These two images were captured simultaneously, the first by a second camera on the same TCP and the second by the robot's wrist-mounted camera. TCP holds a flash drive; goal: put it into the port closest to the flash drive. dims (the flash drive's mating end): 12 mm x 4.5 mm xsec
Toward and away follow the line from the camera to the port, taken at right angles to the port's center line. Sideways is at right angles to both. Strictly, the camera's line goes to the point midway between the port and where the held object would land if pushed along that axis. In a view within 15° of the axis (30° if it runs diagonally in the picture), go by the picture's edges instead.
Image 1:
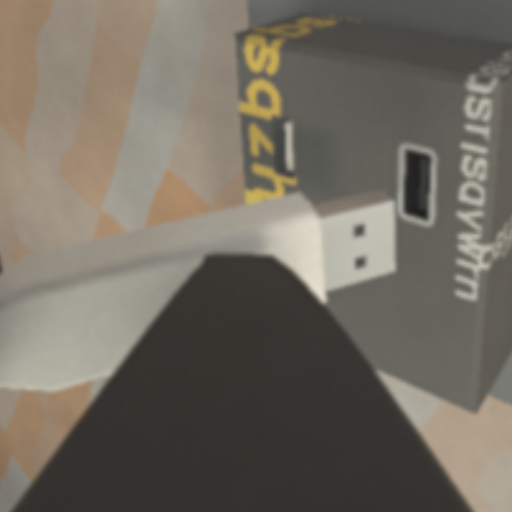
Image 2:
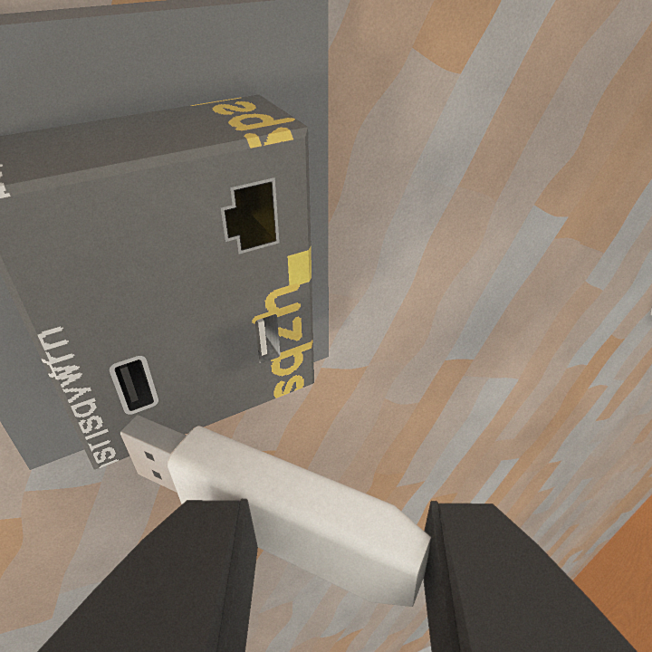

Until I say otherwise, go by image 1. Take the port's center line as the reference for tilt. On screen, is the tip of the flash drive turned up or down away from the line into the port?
down
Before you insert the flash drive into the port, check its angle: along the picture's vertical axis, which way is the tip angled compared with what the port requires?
Down
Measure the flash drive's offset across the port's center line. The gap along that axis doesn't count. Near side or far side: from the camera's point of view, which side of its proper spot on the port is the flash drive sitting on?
Near side
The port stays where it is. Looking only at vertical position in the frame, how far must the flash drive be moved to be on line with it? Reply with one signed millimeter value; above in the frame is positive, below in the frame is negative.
+2.4 mm
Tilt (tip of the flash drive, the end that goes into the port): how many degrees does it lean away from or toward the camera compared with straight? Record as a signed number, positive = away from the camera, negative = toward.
-25°
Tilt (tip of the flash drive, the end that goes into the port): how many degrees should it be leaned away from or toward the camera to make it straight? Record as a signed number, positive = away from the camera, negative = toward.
25°
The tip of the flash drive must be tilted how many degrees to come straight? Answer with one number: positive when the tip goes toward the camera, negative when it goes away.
-25°
